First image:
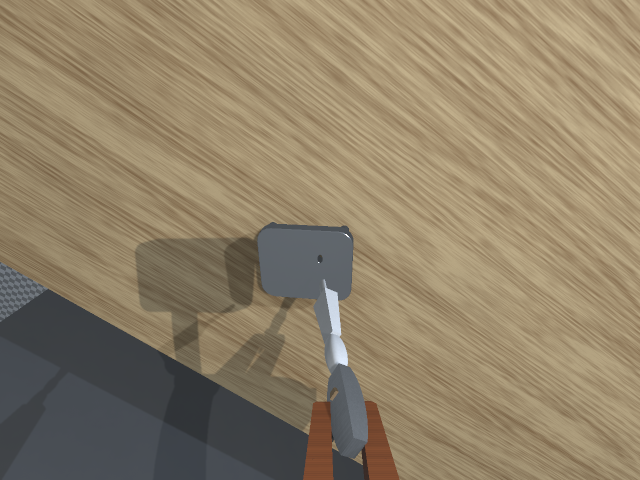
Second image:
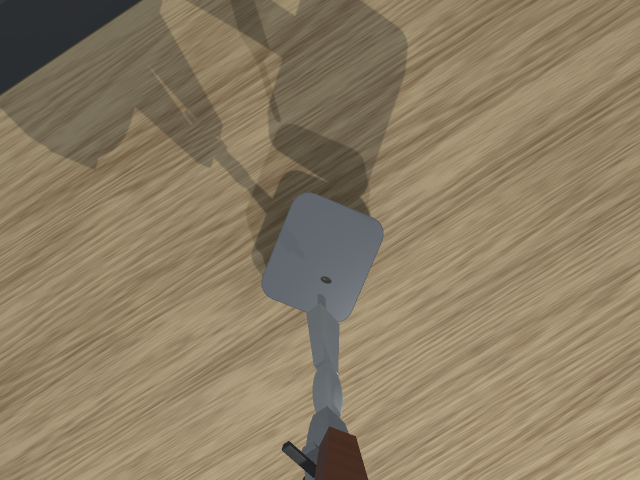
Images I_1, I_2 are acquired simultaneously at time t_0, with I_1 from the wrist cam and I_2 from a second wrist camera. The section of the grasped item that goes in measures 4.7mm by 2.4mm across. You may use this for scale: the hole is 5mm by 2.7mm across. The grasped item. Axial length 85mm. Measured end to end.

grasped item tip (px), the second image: (321, 298)
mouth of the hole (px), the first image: (320, 259)
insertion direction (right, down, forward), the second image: [-0.03, -0.10, 0.99]
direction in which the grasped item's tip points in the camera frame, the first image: [-0.09, -0.38, 0.92]
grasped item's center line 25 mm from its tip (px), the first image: (327, 312)
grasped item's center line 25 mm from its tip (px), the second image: (323, 335)
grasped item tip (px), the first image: (322, 283)
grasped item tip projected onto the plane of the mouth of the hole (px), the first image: (326, 261)

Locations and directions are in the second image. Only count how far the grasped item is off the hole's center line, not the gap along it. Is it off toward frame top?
No

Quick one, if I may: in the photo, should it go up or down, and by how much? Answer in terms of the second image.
Up, 2.8 mm

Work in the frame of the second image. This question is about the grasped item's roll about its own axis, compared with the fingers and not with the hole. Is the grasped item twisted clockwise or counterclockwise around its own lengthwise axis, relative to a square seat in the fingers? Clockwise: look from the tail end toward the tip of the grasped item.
clockwise

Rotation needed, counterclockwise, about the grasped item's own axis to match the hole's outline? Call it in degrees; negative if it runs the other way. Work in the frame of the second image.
28
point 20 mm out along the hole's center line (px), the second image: (328, 290)

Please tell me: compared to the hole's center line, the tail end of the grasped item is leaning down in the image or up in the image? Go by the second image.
down

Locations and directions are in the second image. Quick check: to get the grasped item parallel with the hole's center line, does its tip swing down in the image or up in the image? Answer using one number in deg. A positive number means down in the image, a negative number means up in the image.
13
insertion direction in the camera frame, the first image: [0.13, -0.45, 0.88]
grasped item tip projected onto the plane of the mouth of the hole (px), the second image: (320, 286)
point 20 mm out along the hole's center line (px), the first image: (314, 279)
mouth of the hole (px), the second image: (326, 280)

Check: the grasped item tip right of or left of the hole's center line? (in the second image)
left

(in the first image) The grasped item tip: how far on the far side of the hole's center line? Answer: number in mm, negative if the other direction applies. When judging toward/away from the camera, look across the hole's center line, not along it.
0.6

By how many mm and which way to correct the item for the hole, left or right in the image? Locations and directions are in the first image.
3.8 mm left

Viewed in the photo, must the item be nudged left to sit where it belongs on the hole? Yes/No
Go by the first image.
Yes
